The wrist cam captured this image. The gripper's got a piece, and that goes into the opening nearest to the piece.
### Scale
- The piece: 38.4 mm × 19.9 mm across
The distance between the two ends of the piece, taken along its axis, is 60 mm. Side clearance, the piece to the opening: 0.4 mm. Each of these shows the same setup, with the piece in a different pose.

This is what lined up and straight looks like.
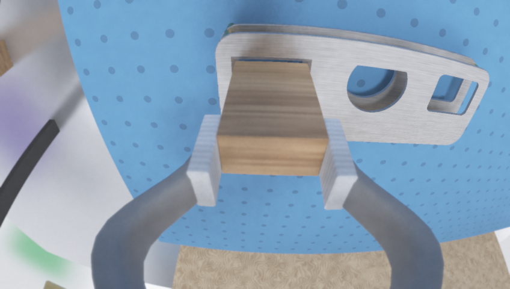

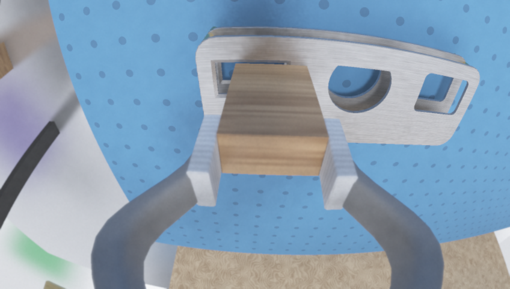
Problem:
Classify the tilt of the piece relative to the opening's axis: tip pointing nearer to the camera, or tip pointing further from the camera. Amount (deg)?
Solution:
2 deg further

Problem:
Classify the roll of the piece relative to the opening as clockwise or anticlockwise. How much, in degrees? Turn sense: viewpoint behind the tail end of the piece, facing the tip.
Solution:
0 deg

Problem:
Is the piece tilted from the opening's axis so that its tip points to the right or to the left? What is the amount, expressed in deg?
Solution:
0 deg

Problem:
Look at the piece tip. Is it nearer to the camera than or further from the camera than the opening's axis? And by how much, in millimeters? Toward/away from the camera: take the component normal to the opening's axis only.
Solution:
1 mm nearer

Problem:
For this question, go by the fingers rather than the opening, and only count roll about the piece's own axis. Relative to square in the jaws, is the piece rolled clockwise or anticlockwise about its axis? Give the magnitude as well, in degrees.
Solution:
0 deg
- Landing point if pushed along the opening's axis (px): [270, 79]

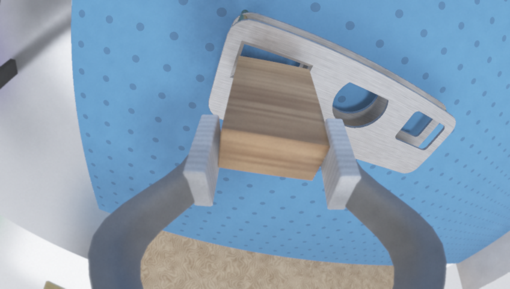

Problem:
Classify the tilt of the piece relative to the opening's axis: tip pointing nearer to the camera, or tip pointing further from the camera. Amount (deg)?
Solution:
0 deg

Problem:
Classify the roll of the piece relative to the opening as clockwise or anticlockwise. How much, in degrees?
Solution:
9 deg anticlockwise

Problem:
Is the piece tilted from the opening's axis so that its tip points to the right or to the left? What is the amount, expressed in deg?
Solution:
0 deg

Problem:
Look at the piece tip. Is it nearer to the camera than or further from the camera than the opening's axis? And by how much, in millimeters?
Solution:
0 mm

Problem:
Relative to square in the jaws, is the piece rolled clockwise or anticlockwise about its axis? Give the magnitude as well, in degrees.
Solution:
10 deg clockwise
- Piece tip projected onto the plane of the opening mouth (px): [270, 70]

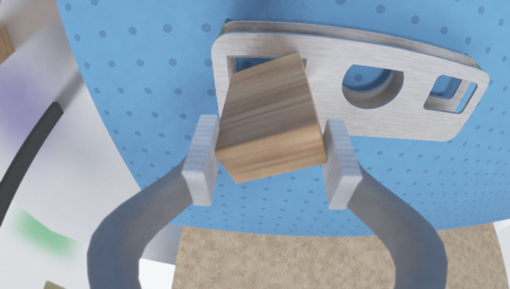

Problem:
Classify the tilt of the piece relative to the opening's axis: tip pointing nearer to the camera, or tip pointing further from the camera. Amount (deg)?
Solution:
5 deg further

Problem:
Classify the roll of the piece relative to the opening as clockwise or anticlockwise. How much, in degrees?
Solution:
22 deg anticlockwise

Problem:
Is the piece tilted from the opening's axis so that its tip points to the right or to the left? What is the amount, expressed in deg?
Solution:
1 deg left

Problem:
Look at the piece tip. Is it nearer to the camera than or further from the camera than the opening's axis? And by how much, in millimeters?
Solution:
0 mm

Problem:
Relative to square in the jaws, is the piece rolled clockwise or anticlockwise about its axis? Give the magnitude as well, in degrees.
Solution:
22 deg anticlockwise
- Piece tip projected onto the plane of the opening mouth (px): [271, 75]

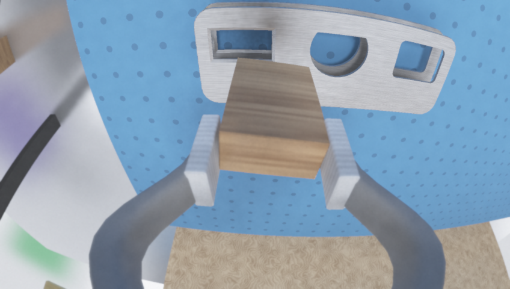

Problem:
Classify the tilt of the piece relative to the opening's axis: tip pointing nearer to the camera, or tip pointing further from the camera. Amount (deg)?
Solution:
0 deg

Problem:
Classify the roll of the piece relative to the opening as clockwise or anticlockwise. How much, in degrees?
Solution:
6 deg clockwise

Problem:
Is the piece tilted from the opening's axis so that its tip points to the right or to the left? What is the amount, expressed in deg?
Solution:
0 deg

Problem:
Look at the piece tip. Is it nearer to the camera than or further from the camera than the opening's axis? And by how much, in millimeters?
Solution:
5 mm further

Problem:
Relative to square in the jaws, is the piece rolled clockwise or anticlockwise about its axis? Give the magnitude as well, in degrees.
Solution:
6 deg clockwise
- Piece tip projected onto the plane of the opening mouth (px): [270, 56]

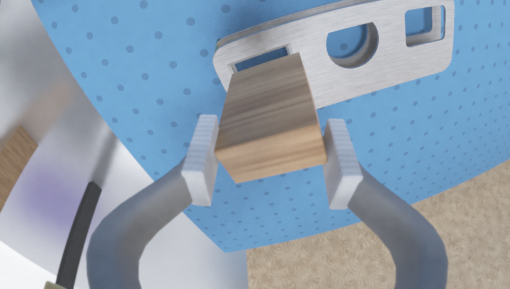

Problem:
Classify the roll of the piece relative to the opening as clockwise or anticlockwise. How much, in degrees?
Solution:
3 deg anticlockwise

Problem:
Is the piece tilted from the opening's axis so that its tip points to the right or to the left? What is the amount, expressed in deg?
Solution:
7 deg right

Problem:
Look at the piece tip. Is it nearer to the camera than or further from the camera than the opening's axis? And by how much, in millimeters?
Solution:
7 mm nearer

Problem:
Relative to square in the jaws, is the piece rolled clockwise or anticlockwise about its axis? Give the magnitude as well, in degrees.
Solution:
22 deg anticlockwise
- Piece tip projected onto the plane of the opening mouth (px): [265, 58]

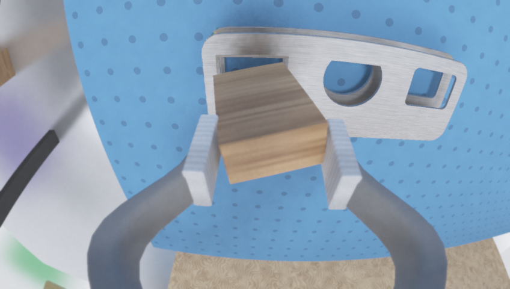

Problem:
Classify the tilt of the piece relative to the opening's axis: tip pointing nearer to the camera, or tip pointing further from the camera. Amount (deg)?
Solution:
2 deg further

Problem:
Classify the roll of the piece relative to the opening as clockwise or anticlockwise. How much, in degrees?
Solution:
8 deg anticlockwise

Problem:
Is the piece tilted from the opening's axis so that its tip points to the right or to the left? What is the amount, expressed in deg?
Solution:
12 deg left

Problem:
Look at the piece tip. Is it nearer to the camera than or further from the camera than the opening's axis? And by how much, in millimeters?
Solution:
0 mm

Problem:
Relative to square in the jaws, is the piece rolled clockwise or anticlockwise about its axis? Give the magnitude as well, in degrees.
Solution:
8 deg anticlockwise
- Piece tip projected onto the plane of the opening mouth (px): [251, 74]
